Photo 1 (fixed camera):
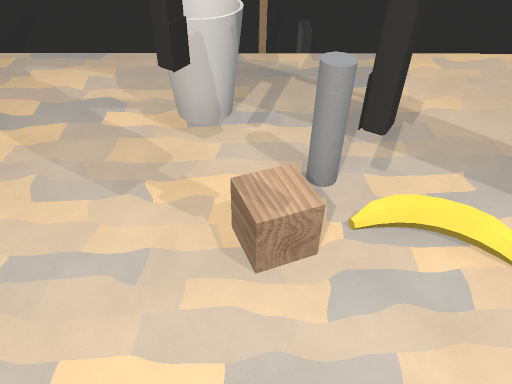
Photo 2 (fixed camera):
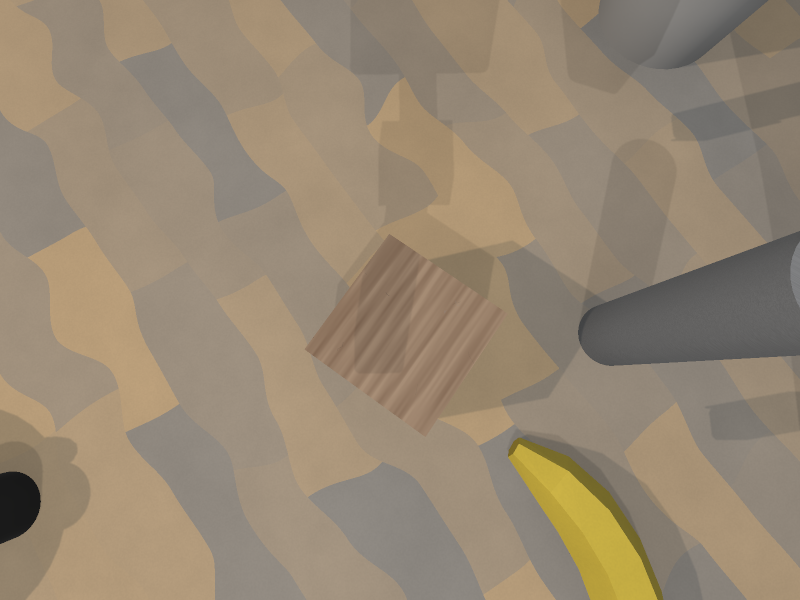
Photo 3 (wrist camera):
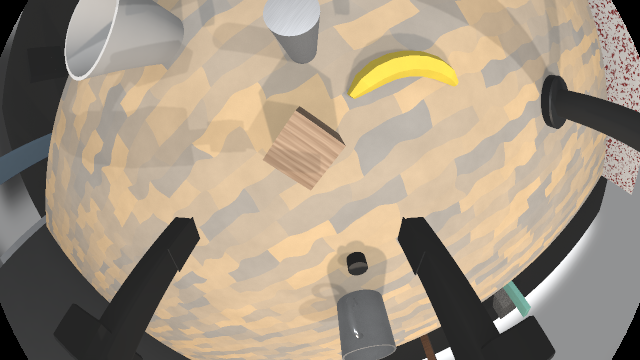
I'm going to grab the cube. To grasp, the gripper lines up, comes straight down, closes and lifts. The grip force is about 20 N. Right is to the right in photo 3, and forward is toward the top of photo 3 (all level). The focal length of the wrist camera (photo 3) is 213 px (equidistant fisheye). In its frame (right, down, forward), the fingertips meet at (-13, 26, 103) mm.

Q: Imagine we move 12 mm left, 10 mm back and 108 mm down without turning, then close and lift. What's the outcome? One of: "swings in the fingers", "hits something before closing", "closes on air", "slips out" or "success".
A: slips out
